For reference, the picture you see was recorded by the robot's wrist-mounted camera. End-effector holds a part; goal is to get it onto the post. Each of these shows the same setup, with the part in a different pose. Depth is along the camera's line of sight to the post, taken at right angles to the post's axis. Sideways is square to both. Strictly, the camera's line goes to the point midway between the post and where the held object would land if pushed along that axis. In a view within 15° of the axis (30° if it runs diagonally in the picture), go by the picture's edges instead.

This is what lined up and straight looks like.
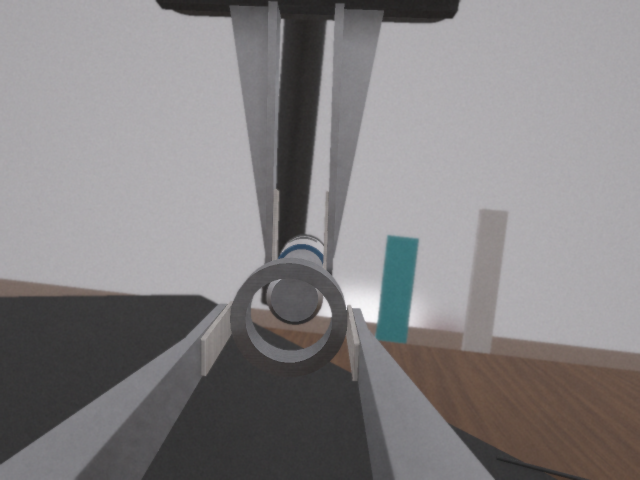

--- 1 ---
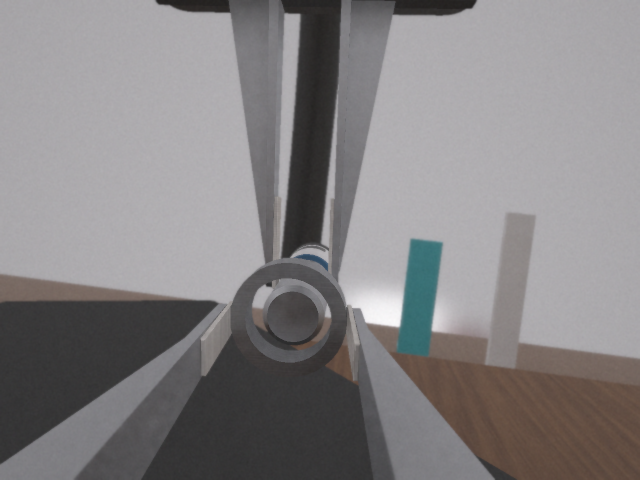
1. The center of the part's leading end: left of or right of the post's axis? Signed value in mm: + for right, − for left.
-1
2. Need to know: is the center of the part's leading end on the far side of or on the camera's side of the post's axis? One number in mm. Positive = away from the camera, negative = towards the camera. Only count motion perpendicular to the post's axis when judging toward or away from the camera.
-2
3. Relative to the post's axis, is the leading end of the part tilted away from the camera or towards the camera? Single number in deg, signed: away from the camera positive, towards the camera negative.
0.0
